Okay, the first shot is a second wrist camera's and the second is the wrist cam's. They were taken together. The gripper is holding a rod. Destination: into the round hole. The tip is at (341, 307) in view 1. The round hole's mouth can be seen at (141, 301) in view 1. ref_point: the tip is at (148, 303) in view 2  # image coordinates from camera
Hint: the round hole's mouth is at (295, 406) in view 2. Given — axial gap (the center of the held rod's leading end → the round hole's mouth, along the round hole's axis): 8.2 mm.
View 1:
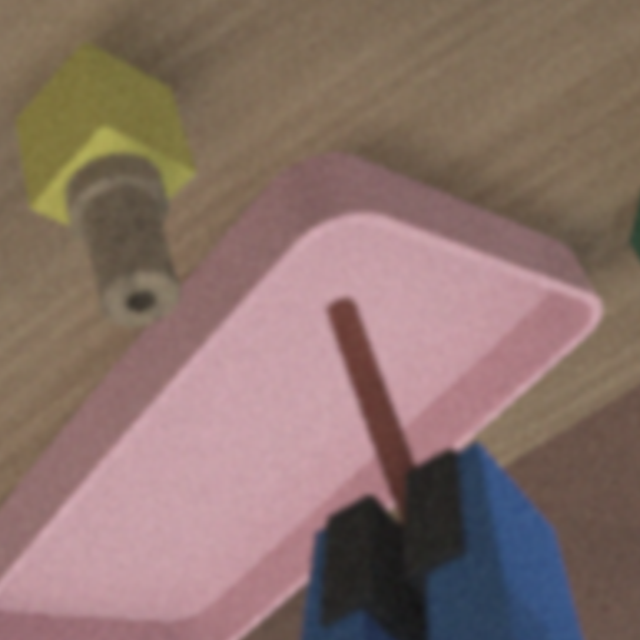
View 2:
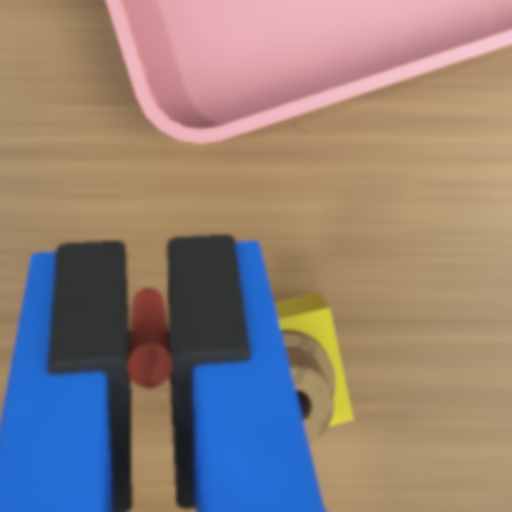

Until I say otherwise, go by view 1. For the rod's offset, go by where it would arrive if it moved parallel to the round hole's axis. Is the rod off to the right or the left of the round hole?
It's off to the right.

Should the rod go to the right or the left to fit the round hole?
It should go to the left.

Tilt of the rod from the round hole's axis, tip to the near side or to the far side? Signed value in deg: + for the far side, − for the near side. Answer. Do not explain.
-2

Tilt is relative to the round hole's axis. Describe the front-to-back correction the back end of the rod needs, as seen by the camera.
Leaning toward the camera

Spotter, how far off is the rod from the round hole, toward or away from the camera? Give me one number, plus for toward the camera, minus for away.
-6.5 mm

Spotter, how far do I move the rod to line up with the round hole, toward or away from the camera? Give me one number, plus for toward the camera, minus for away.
+6.5 mm

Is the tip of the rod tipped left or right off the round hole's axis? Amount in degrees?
right, 2°

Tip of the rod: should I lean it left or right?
Left.

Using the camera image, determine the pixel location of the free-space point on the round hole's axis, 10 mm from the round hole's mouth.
(156, 354)

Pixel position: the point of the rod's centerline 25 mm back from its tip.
(391, 448)

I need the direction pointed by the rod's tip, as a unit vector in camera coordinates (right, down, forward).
[-0.38, -0.75, 0.54]

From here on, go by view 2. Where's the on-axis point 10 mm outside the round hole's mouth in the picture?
(300, 421)

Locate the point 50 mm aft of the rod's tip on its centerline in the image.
(149, 358)

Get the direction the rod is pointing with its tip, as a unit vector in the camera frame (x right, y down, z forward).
[-0.12, 0.13, 0.98]

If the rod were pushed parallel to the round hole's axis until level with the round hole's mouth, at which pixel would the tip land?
(150, 296)

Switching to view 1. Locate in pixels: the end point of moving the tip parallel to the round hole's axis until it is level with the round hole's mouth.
(324, 267)

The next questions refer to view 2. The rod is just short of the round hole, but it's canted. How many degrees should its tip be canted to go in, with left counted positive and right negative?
-3°

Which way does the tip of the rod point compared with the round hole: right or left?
Left
